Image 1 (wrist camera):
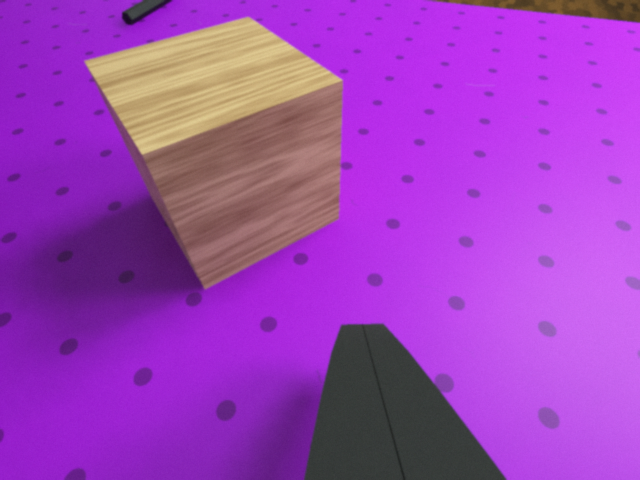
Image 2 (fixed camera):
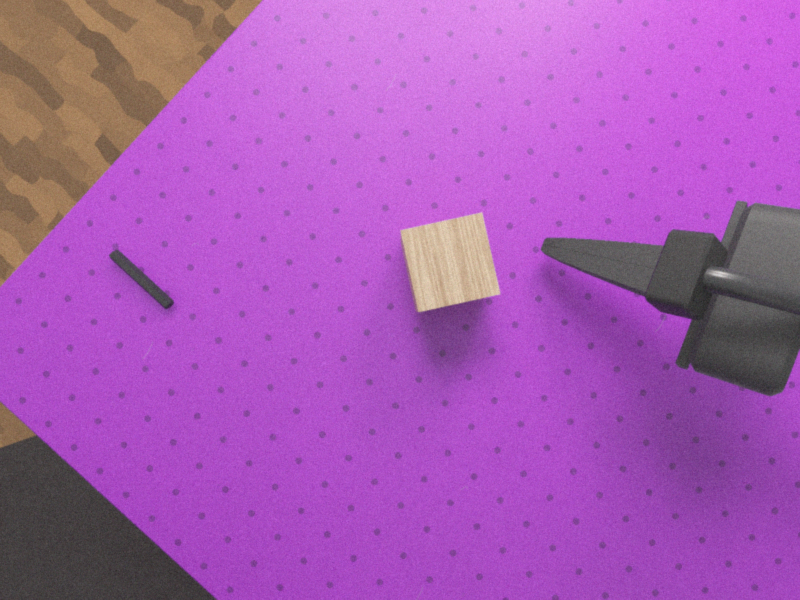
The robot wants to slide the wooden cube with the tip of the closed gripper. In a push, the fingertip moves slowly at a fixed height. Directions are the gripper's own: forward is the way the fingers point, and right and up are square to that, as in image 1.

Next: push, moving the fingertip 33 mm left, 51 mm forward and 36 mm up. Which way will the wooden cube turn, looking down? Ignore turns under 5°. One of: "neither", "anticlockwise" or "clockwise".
anticlockwise

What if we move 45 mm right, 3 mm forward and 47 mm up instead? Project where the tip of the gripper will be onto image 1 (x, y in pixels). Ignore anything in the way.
[543, 149]
